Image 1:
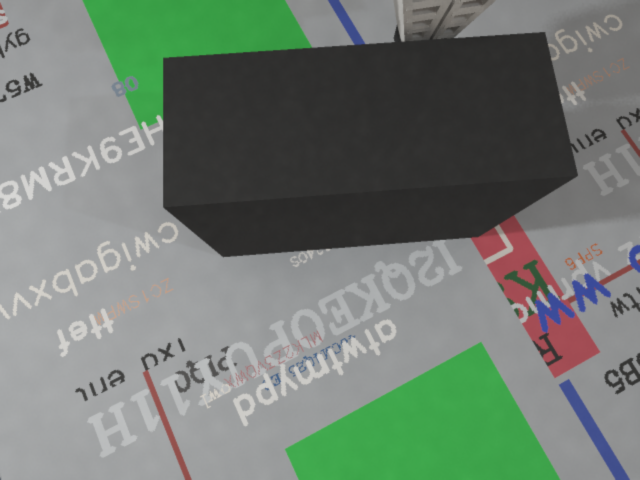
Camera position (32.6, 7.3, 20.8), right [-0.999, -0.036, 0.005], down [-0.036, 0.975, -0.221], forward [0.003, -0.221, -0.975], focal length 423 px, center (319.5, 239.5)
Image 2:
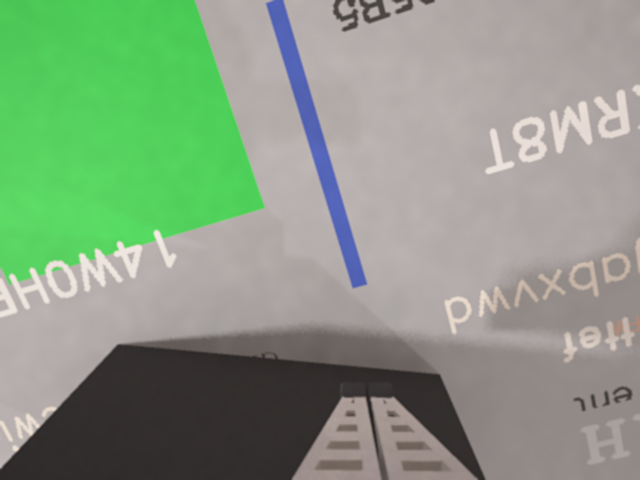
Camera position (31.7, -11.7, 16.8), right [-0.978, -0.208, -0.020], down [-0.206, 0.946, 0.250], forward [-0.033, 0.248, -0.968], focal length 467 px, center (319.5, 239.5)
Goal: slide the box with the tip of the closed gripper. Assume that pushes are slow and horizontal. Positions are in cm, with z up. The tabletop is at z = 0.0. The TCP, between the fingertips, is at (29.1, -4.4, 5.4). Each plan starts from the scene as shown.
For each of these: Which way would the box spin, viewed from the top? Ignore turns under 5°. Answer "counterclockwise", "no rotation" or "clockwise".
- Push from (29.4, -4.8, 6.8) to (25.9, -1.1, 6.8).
clockwise
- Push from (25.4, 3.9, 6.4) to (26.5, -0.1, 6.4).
counterclockwise
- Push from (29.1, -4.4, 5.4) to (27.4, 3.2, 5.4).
clockwise
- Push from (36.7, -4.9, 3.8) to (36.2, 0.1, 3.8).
counterclockwise
